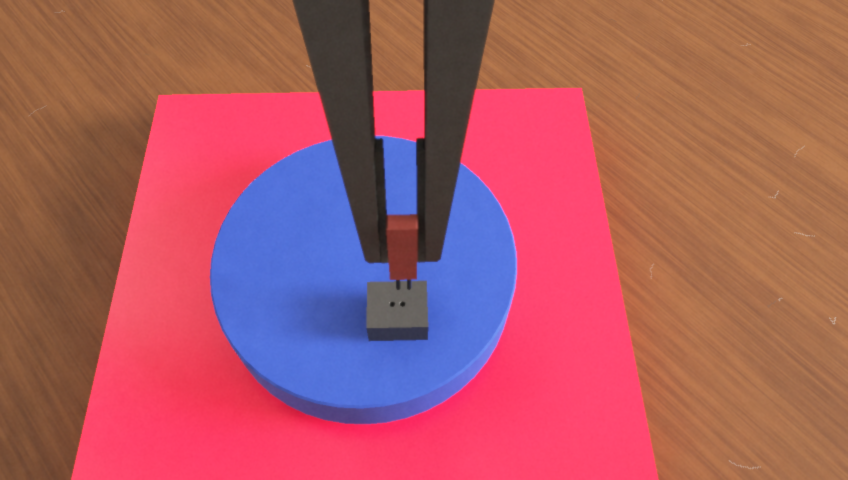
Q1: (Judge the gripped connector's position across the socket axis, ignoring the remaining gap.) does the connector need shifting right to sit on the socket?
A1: no
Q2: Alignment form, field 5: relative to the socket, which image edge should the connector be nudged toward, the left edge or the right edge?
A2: Left edge
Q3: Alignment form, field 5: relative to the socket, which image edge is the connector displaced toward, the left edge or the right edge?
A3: Right edge
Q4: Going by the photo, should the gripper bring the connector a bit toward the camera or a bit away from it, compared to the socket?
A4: A bit toward the camera, 0.8 mm.
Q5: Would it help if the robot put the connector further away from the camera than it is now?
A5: No
